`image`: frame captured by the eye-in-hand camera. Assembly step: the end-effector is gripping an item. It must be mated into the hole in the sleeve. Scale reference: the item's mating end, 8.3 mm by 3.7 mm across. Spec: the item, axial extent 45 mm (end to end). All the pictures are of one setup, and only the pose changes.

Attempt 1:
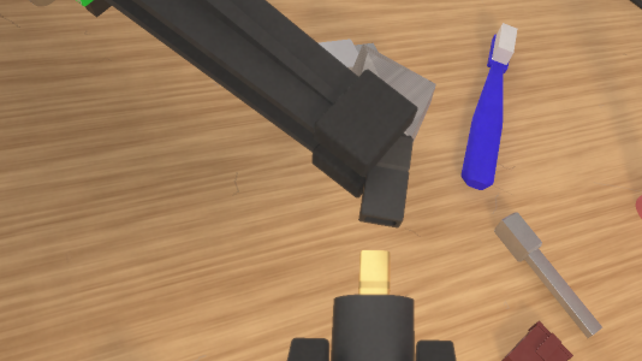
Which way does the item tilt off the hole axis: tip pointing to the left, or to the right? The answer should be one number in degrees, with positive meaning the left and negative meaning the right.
6
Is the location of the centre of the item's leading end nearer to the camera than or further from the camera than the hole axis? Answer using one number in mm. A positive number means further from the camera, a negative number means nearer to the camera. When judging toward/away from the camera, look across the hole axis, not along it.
2.9
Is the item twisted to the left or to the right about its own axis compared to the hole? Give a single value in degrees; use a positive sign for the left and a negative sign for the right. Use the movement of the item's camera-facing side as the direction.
10
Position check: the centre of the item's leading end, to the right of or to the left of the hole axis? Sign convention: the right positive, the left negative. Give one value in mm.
-0.2
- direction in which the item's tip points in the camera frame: [0.01, -0.93, 0.37]

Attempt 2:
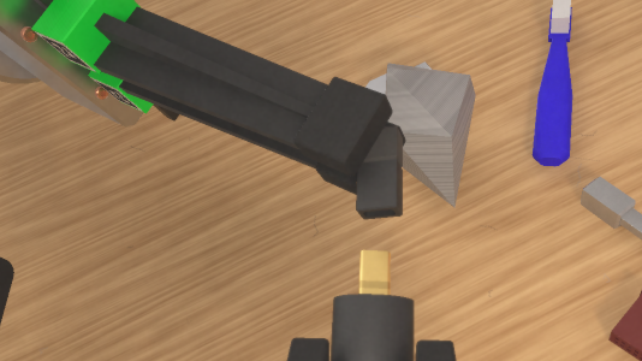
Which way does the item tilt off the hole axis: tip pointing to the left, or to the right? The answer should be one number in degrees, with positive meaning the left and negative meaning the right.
0
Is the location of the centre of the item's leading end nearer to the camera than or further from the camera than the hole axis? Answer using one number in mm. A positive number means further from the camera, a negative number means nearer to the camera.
3.3
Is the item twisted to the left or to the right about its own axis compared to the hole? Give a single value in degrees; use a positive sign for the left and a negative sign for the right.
-20
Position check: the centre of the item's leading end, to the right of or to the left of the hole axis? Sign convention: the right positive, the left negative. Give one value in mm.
-1.0
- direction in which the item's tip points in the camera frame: [0.01, -0.93, 0.37]

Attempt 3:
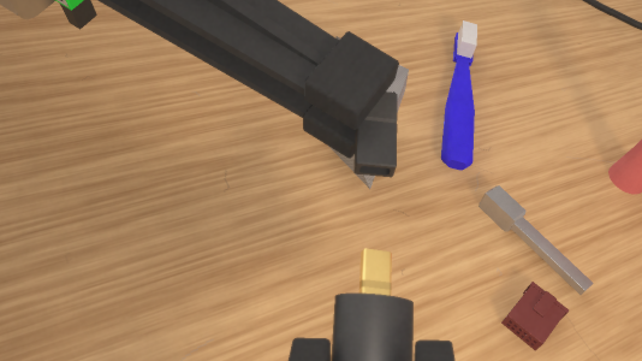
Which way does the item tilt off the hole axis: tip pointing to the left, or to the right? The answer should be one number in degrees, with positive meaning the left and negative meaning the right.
0
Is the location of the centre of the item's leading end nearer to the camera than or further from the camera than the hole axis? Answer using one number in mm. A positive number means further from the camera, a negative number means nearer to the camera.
0.8
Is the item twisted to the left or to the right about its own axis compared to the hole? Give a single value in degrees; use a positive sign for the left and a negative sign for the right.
-9
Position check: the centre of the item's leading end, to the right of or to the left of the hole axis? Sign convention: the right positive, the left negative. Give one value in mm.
1.0
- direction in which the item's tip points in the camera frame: [0.02, -0.94, 0.35]
